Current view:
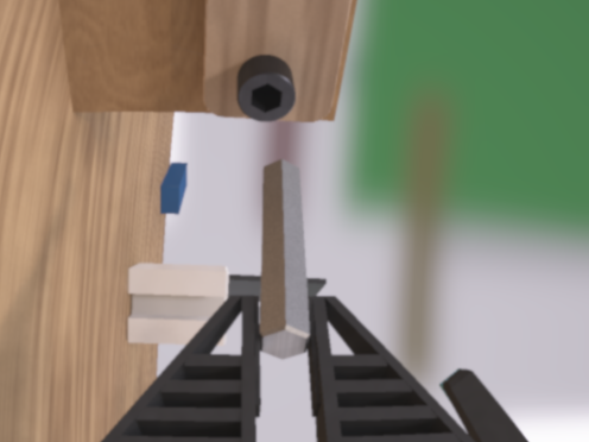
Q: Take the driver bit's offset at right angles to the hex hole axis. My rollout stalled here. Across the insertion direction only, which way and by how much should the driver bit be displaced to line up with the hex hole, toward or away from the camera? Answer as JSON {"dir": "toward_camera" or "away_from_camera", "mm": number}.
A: {"dir": "away_from_camera", "mm": 1.3}

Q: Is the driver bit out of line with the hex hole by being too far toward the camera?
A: Yes

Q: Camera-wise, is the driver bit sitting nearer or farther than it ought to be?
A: nearer

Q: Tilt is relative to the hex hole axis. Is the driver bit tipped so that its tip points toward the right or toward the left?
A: Its tip points toward the right.

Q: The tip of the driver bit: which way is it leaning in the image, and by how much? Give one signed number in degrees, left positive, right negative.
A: -2°

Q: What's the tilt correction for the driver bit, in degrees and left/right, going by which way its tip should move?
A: 2° left

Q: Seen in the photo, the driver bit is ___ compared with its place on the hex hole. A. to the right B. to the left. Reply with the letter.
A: A

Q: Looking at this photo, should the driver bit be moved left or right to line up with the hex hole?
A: It should be moved left.

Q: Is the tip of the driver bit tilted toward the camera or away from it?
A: away
